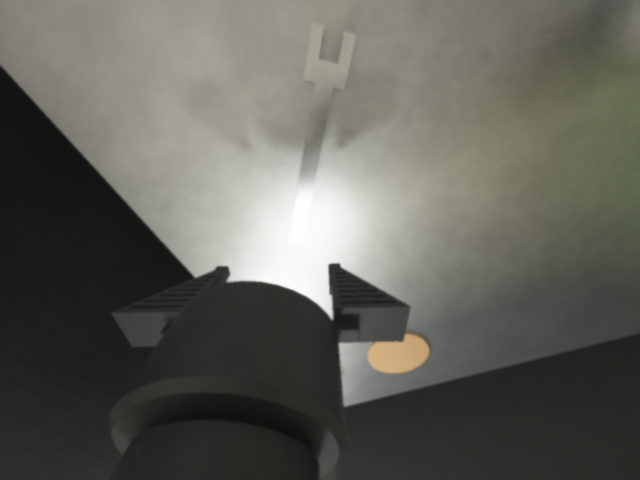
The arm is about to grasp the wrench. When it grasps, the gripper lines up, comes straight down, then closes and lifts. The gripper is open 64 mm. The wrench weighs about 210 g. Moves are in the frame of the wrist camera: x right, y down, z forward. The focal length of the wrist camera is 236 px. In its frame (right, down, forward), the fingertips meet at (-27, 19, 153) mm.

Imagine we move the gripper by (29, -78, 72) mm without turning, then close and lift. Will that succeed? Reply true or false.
true
